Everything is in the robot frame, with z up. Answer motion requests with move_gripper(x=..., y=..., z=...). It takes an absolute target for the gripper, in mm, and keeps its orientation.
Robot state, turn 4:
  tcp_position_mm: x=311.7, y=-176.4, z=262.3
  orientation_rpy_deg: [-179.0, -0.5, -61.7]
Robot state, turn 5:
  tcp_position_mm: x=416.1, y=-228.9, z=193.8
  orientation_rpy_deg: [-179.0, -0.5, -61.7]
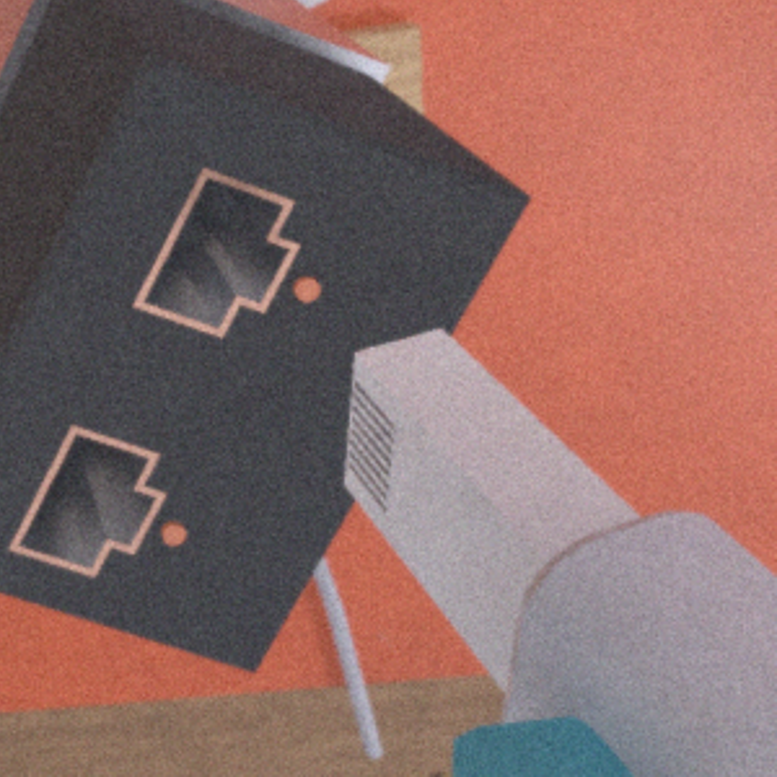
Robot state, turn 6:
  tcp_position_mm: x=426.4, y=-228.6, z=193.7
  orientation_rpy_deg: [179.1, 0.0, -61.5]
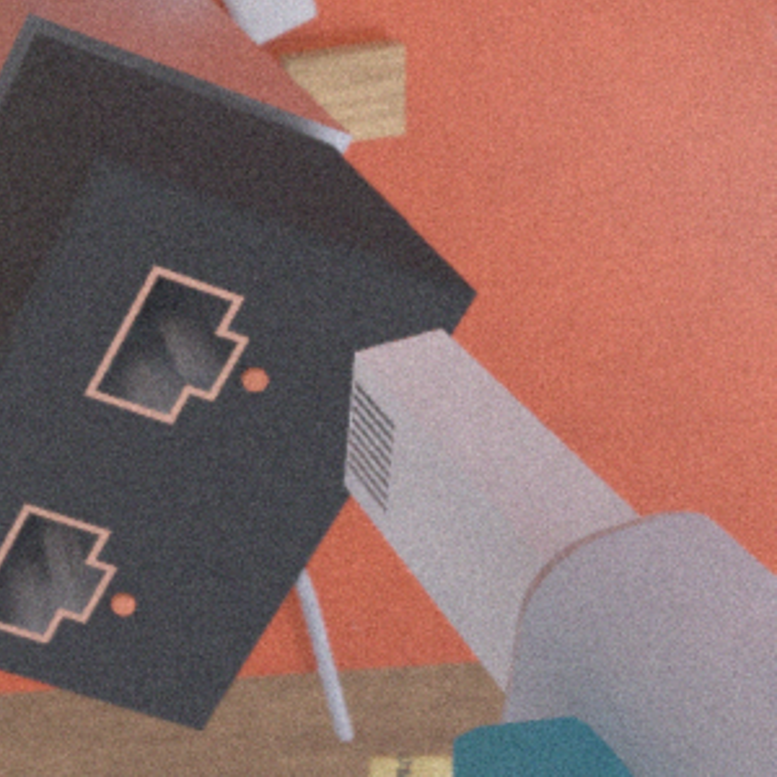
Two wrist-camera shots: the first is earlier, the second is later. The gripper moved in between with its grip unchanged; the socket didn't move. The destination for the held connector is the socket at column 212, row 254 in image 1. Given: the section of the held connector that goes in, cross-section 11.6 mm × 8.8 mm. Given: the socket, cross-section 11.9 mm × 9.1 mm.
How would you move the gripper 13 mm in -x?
move_gripper(x=413.4, y=-228.6, z=193.7)
